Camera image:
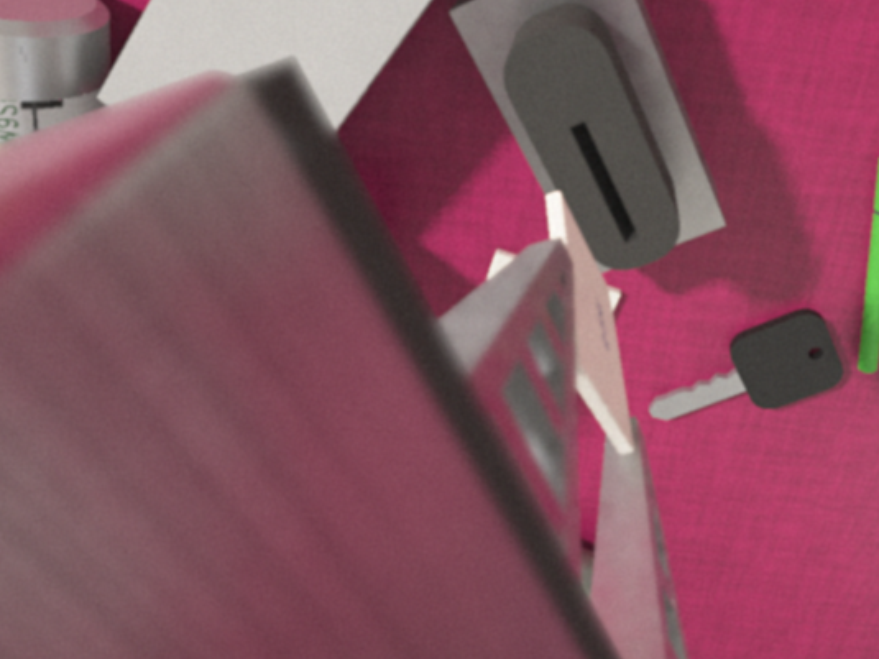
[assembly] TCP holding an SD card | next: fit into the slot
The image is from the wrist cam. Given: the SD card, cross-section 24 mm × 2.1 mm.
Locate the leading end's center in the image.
(579, 244)
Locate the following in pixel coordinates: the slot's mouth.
(606, 185)
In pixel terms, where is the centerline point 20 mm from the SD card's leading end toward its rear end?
(593, 344)
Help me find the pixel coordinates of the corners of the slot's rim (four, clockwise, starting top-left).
(569, 127), (584, 121), (639, 238), (625, 243)
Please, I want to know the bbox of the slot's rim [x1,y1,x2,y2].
[569, 121, 639, 243]
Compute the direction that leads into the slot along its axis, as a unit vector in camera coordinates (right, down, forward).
[-0.03, -0.57, 0.82]
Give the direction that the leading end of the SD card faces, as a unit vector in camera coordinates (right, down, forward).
[-0.14, -0.79, 0.59]
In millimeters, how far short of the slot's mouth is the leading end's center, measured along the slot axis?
25.0 mm
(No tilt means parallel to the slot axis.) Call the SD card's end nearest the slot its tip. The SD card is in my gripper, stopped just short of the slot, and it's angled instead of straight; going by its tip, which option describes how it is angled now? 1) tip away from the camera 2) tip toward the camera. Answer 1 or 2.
2
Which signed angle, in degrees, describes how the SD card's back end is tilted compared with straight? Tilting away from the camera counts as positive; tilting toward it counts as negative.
+18°
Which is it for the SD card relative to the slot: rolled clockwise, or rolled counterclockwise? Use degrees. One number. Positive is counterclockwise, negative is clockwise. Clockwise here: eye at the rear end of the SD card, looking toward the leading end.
-5
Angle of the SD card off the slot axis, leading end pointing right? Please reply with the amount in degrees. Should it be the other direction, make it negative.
-8
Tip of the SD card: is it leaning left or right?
Left.
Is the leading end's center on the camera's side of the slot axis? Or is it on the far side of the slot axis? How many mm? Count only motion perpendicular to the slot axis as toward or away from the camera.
camera's side, 0.5 mm
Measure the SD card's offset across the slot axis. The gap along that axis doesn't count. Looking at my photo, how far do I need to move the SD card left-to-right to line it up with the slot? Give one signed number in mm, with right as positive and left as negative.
+4.0 mm
